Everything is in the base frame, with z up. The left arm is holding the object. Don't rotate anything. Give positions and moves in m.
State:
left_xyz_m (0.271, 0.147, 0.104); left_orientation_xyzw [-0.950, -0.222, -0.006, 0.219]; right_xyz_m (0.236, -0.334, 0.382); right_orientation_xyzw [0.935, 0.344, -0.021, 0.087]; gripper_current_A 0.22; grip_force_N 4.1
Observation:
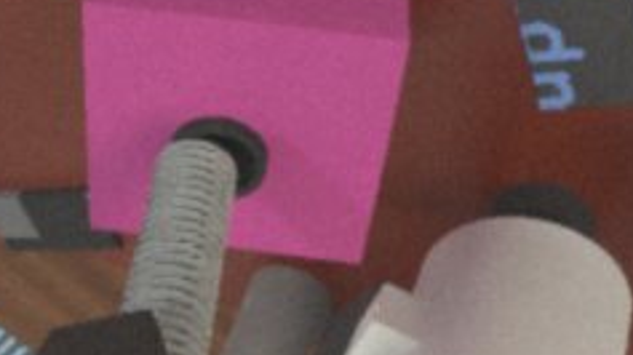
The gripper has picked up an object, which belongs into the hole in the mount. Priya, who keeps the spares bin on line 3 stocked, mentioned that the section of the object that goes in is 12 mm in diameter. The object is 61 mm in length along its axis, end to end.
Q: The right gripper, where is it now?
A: (0.236, -0.334, 0.382)
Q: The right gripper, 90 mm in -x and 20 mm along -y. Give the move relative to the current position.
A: (-0.090, -0.020, 0.000)
